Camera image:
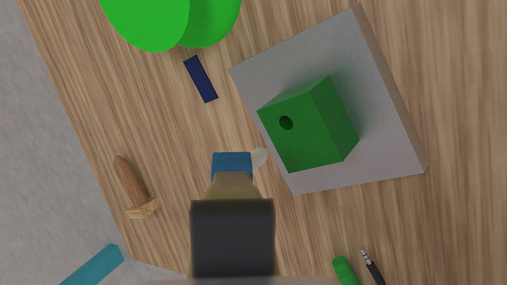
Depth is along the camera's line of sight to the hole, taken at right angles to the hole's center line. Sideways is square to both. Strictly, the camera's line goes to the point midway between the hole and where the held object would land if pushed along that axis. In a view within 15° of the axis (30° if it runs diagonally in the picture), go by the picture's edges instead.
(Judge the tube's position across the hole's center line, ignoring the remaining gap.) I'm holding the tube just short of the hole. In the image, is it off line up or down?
down
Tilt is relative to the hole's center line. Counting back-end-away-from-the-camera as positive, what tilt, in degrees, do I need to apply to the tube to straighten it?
15 degrees
